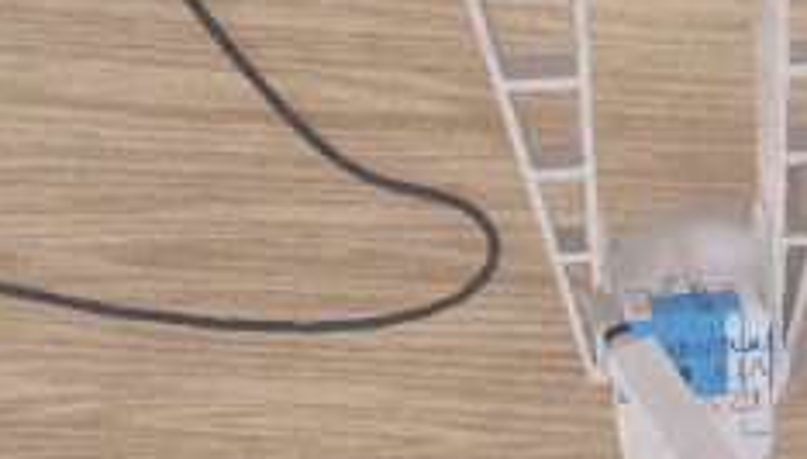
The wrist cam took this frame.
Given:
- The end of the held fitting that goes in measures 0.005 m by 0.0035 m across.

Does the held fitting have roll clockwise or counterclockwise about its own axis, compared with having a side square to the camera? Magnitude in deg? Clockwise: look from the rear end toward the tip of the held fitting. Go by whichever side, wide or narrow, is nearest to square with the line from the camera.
Unclear from this view: probably between 54 deg clockwise and 17 deg clockwise. I'd look again from closer, or from another side.
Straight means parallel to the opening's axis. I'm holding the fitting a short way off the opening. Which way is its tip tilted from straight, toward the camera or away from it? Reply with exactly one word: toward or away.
toward
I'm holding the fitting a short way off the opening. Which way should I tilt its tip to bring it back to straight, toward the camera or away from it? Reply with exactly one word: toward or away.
away
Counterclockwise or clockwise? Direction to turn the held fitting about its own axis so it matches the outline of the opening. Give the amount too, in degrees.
Hard to tell from this view: probably between 27 deg clockwise and 10 deg counterclockwise. I'd look again from closer, or from another side.
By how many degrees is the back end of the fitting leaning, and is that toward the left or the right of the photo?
16°, toward the right.
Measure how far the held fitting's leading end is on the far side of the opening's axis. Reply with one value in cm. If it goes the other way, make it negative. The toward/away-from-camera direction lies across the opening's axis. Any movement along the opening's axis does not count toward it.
-3.0
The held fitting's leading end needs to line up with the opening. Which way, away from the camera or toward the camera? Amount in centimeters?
Away, 3.0 cm
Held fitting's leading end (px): (592, 295)
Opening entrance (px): (679, 377)
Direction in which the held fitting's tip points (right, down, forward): [-0.50, -0.66, 0.56]
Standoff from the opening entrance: 1.9 cm
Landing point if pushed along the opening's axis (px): (585, 258)
